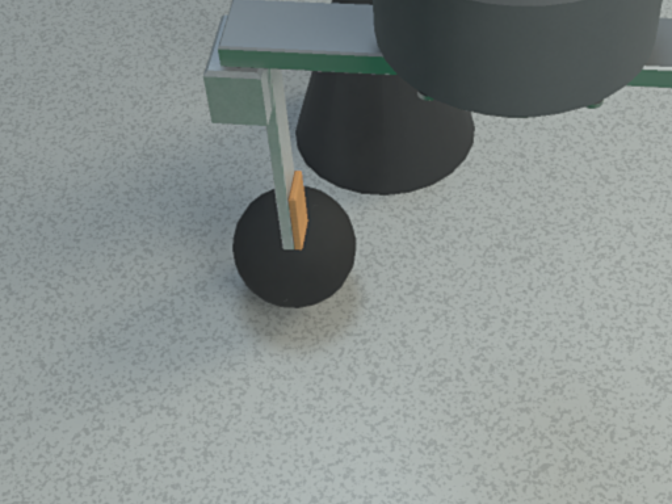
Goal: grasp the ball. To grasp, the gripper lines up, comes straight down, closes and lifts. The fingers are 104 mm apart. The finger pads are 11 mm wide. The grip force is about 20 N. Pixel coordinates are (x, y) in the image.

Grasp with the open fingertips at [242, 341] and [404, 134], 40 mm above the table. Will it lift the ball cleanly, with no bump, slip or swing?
No
